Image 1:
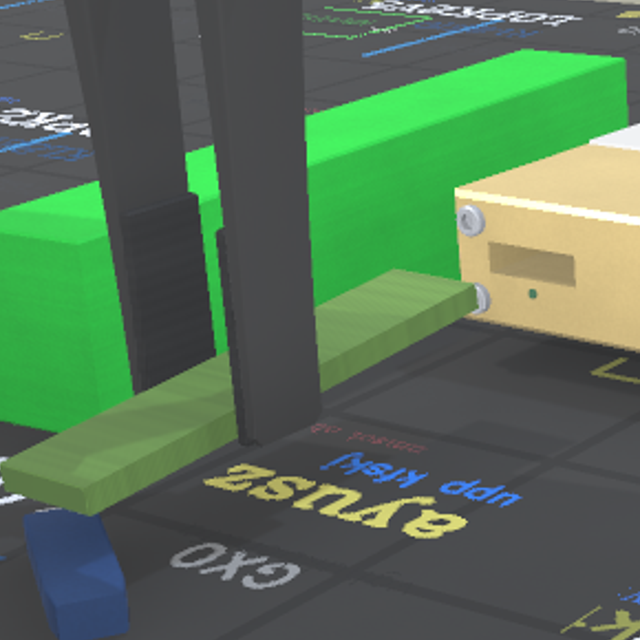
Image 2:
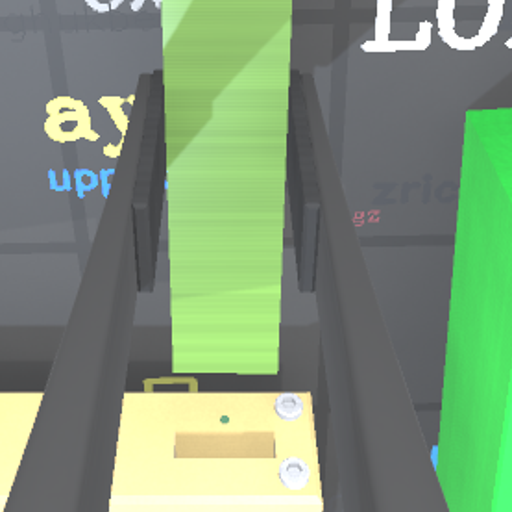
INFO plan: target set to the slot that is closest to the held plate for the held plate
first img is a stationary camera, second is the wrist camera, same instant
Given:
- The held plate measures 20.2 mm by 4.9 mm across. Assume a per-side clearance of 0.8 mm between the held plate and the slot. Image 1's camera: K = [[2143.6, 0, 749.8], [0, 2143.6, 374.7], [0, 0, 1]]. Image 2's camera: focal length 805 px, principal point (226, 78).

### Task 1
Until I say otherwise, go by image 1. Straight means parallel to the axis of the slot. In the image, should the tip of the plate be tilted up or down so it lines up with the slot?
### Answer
down
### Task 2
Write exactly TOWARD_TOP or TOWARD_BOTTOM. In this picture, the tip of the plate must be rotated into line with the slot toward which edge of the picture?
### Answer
TOWARD_BOTTOM
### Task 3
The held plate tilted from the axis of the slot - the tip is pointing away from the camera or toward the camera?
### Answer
Toward
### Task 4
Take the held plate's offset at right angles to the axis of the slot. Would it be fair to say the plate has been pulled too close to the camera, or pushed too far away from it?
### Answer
pulled
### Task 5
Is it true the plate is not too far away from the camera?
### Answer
Yes
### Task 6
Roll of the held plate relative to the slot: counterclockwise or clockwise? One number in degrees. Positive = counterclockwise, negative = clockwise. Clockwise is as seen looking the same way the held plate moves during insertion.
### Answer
0
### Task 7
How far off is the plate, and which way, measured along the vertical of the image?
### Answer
2 mm toward the top
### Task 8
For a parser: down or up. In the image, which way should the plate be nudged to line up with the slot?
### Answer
down
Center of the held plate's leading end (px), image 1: (436, 287)
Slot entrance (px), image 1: (531, 264)
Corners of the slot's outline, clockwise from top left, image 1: (488, 241), (574, 255), (575, 287), (490, 272)
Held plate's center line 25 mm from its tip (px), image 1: (344, 335)
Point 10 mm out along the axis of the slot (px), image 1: (498, 277)
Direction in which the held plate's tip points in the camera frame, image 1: [0.55, -0.37, 0.75]
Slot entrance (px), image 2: (224, 444)
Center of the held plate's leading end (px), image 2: (225, 364)
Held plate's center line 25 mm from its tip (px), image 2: (225, 260)
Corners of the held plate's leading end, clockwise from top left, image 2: (174, 355), (276, 355), (277, 374), (173, 373)
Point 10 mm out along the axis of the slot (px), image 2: (224, 413)
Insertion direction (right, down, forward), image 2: [0.00, 0.87, 0.49]
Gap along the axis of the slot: 28 mm
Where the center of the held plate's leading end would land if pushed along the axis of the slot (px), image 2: (225, 455)
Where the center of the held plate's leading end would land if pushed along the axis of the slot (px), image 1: (530, 251)
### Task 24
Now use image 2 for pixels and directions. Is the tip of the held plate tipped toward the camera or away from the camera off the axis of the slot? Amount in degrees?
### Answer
5° toward
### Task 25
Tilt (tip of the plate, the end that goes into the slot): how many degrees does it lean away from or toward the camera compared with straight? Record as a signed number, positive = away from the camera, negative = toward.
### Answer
-5°
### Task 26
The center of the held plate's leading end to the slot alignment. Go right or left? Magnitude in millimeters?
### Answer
0 mm
